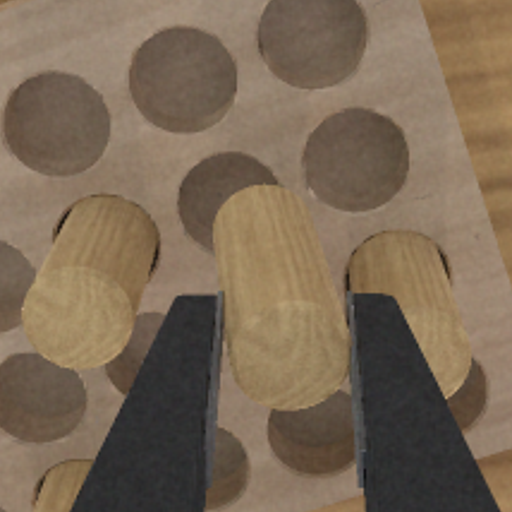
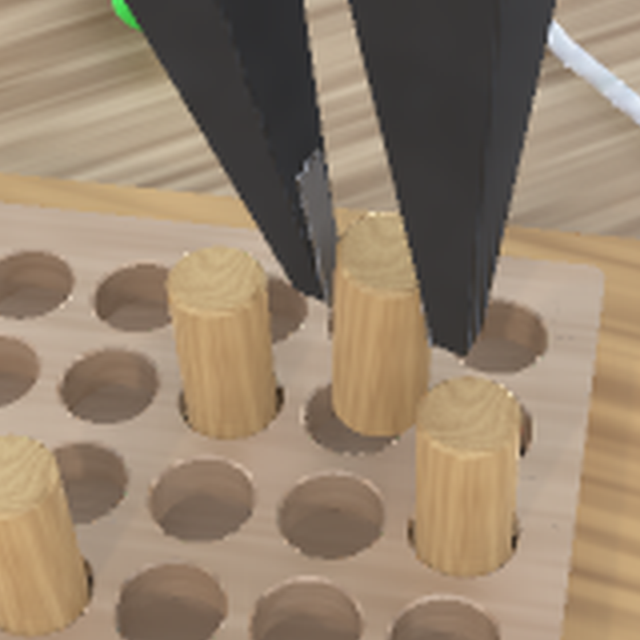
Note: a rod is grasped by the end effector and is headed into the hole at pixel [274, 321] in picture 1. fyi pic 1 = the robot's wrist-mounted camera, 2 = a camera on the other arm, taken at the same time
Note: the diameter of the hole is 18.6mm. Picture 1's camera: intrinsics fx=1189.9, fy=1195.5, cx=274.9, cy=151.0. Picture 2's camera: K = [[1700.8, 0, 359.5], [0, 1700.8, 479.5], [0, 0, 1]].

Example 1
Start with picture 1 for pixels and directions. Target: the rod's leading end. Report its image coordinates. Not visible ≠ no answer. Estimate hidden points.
(262, 229)
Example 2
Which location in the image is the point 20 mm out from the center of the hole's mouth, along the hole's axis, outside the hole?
(273, 371)
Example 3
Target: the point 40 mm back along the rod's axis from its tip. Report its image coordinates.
(290, 351)
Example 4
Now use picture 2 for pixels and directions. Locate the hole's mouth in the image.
(331, 514)
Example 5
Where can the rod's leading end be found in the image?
(378, 398)
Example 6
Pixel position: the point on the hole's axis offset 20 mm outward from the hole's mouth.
(327, 442)
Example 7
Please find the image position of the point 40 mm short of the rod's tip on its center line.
(389, 260)
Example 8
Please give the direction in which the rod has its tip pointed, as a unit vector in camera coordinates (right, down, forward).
[-0.03, 0.51, 0.86]
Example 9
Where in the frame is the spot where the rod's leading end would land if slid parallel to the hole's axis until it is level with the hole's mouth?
(379, 430)
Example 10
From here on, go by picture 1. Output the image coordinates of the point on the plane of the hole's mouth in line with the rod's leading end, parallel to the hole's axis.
(263, 212)
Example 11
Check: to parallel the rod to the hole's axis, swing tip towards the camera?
no
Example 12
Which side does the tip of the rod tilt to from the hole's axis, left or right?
left
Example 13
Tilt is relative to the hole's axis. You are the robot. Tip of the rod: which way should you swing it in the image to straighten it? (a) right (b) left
a
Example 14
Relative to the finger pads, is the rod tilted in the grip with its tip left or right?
left
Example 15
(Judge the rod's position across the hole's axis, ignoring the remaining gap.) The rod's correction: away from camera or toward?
Away from the camera.
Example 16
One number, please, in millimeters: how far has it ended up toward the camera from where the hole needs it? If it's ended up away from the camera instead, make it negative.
+20.6 mm
